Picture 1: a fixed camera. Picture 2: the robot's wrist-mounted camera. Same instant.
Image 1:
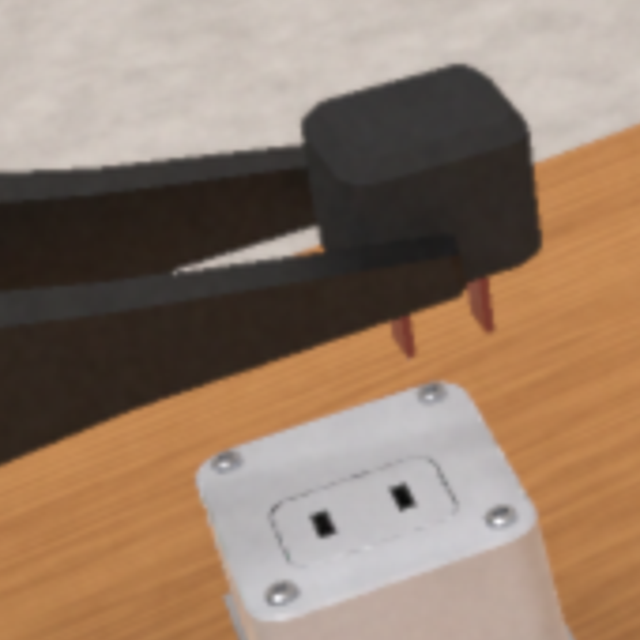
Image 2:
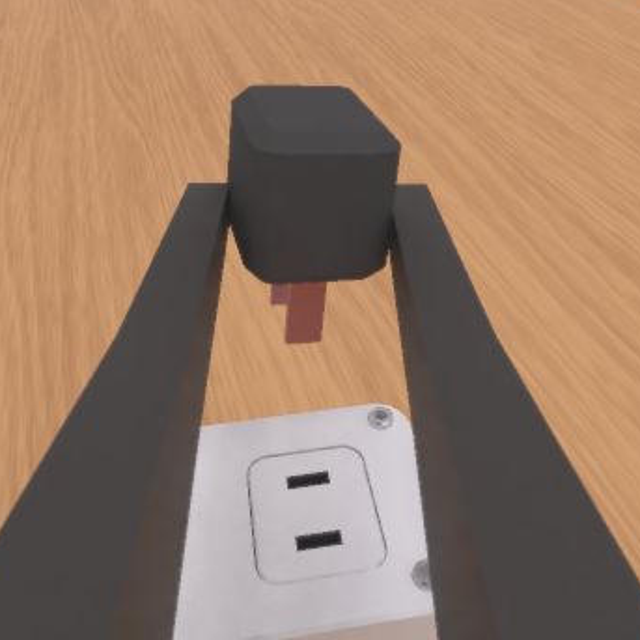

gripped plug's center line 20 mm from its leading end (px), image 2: (303, 221)
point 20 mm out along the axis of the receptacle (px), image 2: (309, 419)
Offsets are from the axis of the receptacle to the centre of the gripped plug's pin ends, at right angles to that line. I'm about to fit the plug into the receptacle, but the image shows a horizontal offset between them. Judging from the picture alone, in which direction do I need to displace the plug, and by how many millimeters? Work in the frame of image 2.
Right, 1.9 mm.
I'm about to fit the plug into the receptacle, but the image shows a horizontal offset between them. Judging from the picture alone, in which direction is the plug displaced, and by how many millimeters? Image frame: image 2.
Left, 1.9 mm.
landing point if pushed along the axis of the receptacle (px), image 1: (479, 471)
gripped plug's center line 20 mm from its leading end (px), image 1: (429, 229)
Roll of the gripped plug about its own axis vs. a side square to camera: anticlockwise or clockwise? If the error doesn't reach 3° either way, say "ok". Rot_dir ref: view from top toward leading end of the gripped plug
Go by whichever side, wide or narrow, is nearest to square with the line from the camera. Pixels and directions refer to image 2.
anticlockwise
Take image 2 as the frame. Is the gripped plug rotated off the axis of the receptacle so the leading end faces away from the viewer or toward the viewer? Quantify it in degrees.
5° toward
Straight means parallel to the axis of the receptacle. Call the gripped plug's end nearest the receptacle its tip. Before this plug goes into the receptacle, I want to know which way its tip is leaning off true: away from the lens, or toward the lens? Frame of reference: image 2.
Toward the lens
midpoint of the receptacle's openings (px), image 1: (363, 510)
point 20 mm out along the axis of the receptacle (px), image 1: (332, 403)
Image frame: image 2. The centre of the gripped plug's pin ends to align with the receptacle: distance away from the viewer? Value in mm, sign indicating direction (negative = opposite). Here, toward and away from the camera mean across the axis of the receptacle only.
-18.8
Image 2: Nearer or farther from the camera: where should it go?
nearer
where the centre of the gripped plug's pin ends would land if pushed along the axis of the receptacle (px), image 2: (299, 429)
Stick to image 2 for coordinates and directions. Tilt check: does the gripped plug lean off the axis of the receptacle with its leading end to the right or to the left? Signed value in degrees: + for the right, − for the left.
-7
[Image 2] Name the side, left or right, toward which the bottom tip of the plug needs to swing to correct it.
right
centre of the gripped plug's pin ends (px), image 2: (294, 322)
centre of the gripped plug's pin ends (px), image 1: (444, 336)
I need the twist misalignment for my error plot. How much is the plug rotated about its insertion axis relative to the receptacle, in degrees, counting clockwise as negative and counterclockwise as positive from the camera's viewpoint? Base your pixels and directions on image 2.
5°
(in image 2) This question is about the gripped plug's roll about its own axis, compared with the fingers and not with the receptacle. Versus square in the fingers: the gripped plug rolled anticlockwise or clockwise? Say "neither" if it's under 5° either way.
anticlockwise
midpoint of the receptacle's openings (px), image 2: (313, 509)
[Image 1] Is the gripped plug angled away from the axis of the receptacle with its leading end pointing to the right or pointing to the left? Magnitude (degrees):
5° left
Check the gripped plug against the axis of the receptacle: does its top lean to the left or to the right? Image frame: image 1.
right
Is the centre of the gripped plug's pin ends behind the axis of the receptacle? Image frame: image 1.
yes
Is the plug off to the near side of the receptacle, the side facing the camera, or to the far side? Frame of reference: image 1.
far
